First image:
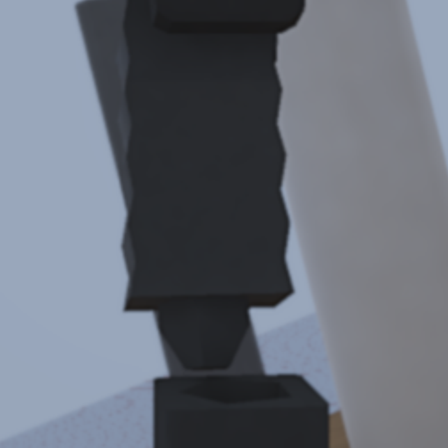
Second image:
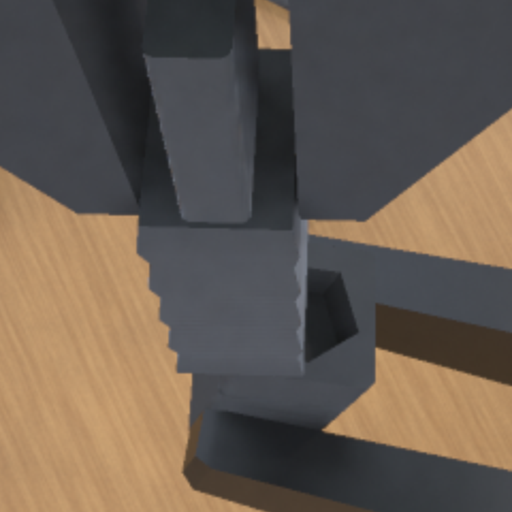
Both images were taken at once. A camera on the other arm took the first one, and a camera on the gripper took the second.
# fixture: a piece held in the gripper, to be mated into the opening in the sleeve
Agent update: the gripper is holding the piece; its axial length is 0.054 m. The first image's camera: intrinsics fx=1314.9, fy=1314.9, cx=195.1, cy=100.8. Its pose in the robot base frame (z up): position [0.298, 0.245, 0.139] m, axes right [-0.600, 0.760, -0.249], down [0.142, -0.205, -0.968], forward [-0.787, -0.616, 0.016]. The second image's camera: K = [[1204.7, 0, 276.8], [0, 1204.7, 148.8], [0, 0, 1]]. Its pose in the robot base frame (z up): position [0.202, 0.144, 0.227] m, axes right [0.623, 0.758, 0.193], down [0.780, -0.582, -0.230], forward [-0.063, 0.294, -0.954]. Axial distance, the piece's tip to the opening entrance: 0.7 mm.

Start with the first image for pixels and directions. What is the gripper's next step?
Tilt the piece's tail end 2.7° right and 16.0° towards the camera, pivoting on its tip. Shift the piece 2.6 mm right and 5.7 mm towards the camera. Then slide it straight in.
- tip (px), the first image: (208, 368)
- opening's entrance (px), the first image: (237, 390)
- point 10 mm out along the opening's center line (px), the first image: (237, 276)
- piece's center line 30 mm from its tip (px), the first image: (195, 58)
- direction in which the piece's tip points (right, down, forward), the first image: [0.04, 0.96, -0.28]
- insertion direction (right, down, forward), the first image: [0.00, 1.00, 0.00]
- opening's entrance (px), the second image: (308, 309)
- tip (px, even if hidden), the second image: (247, 316)
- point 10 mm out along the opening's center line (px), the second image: (340, 270)
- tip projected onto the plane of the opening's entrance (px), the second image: (245, 319)
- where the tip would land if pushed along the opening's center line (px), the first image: (208, 376)
